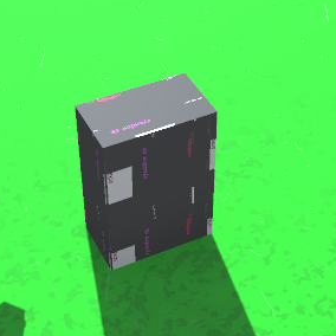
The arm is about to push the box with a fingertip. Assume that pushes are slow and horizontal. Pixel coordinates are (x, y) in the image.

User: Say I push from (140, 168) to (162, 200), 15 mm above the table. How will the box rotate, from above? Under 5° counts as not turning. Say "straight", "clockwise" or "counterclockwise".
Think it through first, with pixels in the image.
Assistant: In the image, it goes mostly down.
The center of mass is at (147, 173). Projected to the push's height, it's at (148, 213).
The push's line passes right of the center of mass.
Pushing down, right of the center of mass, turns it clockwise.
Answer: clockwise
